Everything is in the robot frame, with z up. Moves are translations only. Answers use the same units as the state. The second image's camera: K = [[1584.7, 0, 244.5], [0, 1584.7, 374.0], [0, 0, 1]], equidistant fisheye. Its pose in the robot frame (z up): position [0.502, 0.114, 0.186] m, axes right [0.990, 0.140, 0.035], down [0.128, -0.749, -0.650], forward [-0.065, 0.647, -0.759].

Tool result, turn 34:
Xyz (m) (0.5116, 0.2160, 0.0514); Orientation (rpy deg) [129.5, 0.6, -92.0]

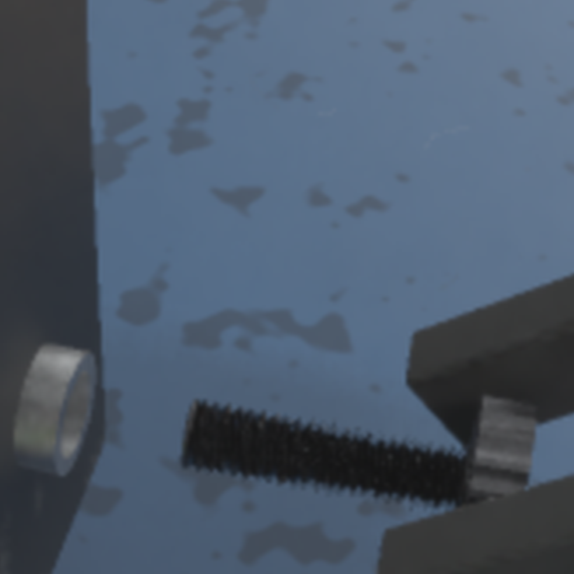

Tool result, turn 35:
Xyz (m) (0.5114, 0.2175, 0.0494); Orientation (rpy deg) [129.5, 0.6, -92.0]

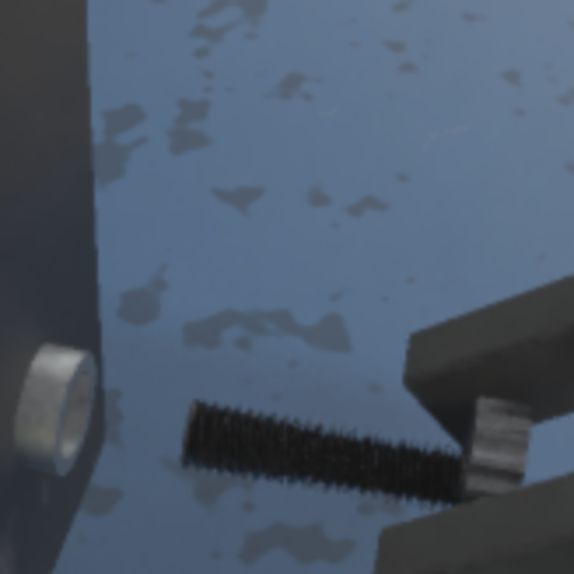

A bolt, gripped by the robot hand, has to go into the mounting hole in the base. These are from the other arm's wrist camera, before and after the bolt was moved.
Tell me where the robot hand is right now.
(0.5114, 0.2175, 0.0494)
